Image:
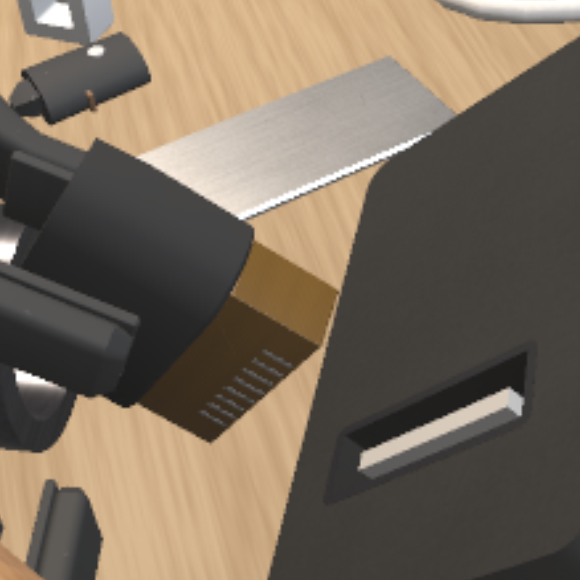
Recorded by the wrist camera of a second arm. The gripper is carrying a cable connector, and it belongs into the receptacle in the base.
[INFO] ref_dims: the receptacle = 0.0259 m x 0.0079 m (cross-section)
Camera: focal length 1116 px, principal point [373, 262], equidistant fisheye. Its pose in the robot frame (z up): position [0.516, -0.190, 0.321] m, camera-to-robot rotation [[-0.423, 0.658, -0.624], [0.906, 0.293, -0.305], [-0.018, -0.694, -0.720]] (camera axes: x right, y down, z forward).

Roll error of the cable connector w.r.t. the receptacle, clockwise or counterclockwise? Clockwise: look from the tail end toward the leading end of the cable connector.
clockwise
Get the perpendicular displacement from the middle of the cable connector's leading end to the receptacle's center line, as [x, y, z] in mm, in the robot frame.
[3.7, 12.0, 10.3]
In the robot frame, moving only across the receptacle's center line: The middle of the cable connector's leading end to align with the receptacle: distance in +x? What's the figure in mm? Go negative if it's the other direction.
3.7
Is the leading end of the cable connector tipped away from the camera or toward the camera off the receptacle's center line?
toward
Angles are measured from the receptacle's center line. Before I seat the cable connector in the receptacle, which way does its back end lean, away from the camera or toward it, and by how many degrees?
Away from the camera, by 10.1 degrees.
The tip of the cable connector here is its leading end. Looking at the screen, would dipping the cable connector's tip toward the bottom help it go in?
Yes
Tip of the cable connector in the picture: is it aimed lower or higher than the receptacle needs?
higher
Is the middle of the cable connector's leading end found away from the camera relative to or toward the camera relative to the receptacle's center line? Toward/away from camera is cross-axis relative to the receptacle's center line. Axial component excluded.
away
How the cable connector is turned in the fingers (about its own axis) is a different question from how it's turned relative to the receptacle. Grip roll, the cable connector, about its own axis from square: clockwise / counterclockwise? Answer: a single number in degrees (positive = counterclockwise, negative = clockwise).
0.2
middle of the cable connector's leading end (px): [271, 372]
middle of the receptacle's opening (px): [424, 427]
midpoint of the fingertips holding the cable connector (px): [151, 297]
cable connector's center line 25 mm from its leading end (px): [69, 256]
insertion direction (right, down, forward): [0.70, 0.57, 0.42]
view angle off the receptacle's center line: 57.6 deg
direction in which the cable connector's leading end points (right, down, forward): [0.82, 0.50, 0.27]
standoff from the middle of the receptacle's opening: 10.1 mm
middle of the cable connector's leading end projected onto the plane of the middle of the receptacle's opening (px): [338, 420]
